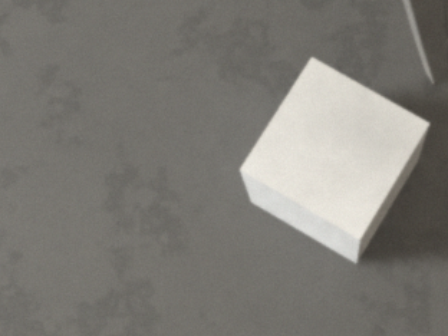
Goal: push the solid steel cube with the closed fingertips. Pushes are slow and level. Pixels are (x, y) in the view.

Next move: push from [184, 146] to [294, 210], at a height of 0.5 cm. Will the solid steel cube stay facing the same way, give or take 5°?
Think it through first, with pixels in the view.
In the view, it goes mostly right.
The center of mass is at [335, 165]. Projected to the push's height, it's at [334, 178].
The push's line passes below the center of mass.
Pushing right, below the center of mass, turns it counterclockwise.
Answer: No.
